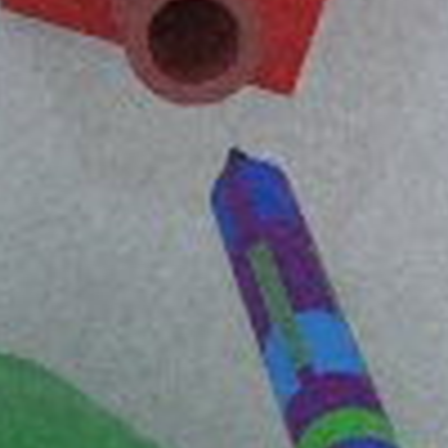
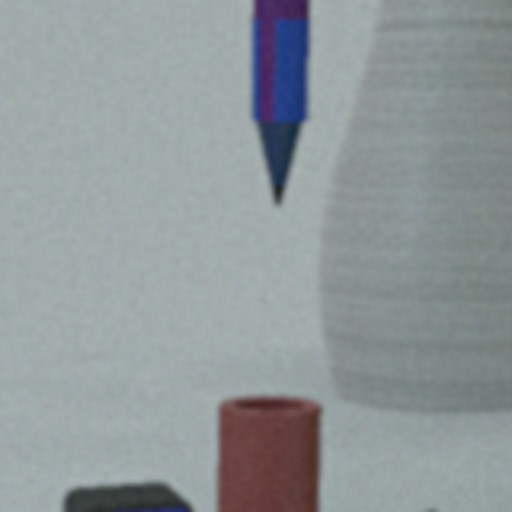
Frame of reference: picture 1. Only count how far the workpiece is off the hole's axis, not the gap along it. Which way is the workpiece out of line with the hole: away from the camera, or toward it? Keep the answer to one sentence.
It is out of line away from the camera.
